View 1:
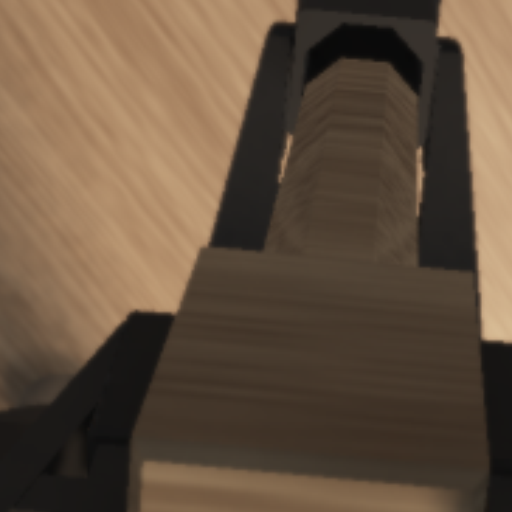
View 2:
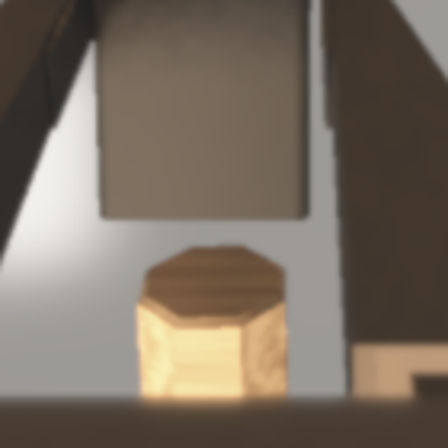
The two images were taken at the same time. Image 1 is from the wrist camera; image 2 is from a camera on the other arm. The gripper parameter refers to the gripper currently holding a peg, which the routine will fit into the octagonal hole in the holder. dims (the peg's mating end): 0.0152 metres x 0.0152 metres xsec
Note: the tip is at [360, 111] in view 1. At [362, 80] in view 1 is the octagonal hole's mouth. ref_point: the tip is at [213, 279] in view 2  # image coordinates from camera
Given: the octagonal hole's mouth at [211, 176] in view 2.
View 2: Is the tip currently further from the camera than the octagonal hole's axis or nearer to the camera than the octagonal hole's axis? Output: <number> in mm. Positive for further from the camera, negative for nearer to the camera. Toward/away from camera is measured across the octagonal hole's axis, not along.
0
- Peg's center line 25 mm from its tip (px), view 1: [349, 190]
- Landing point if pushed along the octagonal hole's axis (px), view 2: [211, 175]
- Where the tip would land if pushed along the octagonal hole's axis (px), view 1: [362, 77]
